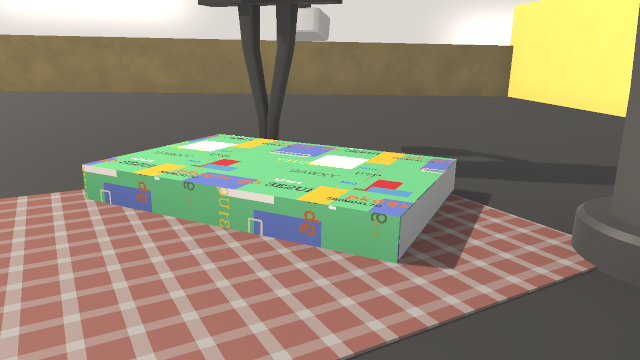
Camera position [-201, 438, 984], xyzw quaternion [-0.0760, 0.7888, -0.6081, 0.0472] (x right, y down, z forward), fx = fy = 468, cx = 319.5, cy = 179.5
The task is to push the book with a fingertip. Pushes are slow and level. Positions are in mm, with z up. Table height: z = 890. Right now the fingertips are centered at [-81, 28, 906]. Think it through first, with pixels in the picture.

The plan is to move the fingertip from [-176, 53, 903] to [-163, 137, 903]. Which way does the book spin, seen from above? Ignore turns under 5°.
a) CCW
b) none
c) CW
Center of mass: [279, 178]
Path: [370, 157] to [342, 182]
Looking along the push, its line passes 44 mm left of the center of mass.
Pushing on the left turns it clockwise.
Answer: c
